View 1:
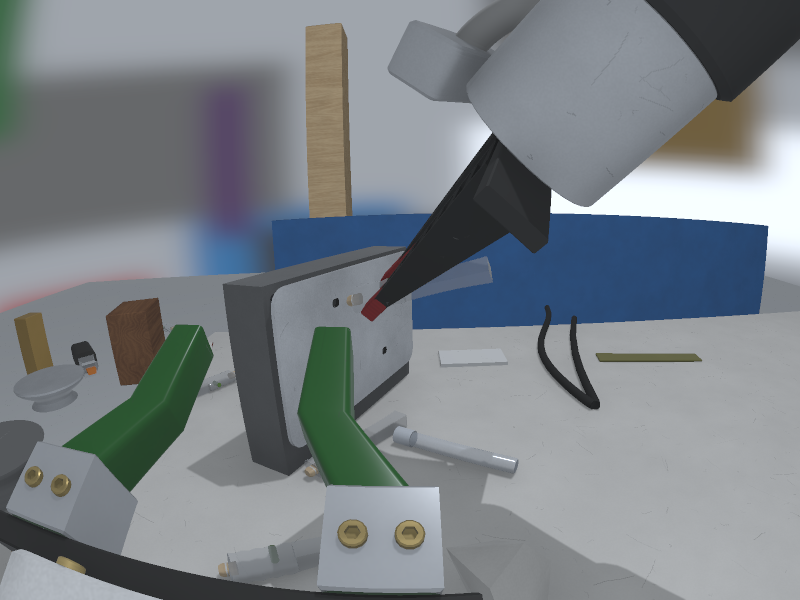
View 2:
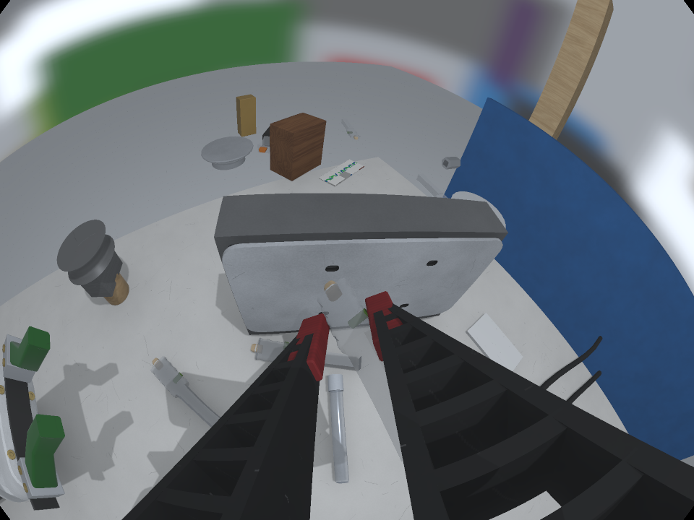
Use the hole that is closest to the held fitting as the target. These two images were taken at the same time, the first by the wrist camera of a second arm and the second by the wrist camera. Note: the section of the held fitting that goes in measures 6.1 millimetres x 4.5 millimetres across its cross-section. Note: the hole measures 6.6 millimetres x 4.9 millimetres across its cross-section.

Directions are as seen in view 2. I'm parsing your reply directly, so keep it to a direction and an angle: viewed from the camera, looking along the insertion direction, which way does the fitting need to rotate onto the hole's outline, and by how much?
clockwise 42°
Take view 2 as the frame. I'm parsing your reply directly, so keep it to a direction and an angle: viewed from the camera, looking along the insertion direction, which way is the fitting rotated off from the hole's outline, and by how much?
counterclockwise 42°
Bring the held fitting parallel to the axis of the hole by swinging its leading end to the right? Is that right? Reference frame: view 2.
yes
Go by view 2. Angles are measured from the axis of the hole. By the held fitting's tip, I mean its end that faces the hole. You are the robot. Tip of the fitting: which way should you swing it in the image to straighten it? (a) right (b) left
a
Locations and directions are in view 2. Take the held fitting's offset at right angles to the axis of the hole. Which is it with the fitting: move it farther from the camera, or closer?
Move it farther from the camera, 3.0 mm.
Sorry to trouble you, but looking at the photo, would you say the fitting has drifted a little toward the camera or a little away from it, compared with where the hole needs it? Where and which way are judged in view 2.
toward
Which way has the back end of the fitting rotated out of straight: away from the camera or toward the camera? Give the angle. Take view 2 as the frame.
Toward the camera, 12°
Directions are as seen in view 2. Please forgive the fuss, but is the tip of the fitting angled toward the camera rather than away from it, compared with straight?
No
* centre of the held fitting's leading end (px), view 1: (348, 301)
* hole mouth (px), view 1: (335, 302)
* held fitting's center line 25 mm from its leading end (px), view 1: (390, 291)
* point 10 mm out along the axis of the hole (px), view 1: (350, 304)
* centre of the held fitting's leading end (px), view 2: (329, 284)
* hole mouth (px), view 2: (332, 268)
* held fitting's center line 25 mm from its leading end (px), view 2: (351, 326)
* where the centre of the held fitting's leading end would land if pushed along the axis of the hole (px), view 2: (326, 265)
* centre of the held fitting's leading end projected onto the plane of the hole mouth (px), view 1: (332, 300)
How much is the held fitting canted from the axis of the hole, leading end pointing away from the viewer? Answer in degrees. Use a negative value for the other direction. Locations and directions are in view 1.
-6
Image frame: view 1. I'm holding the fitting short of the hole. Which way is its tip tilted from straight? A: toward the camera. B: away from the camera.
A
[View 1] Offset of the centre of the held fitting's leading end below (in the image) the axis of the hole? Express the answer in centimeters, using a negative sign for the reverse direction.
-0.14
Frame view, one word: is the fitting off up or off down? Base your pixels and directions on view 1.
up
